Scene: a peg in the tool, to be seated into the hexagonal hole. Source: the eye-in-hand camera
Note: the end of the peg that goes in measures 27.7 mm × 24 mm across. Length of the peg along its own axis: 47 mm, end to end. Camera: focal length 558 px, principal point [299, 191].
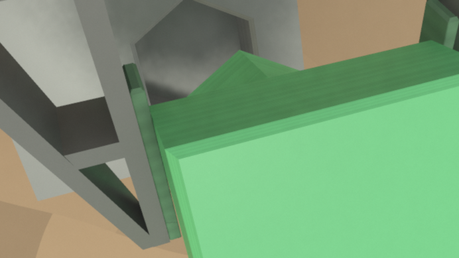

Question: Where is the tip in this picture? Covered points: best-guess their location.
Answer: [249, 117]

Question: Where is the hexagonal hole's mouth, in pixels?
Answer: [200, 65]

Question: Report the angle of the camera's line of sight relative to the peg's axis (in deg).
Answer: 26

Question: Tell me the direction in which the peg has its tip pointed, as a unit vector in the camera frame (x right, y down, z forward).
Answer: [-0.35, -0.46, 0.82]

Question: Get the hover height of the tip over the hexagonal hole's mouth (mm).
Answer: 28.2

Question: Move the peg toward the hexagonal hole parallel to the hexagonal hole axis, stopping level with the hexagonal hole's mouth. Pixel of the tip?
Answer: [215, 76]

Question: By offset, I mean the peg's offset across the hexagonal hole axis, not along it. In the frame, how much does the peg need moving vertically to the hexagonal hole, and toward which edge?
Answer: 2.8 mm, toward the top edge

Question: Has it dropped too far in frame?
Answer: Yes

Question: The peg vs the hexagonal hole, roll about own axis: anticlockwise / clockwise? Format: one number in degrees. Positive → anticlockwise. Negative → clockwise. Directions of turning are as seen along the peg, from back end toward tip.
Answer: 0

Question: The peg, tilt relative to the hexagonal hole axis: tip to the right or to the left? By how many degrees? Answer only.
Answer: 0 degrees

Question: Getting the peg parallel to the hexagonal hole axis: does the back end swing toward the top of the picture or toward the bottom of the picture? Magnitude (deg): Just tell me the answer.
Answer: 0 degrees

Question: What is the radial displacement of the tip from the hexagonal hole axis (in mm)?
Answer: 4.4
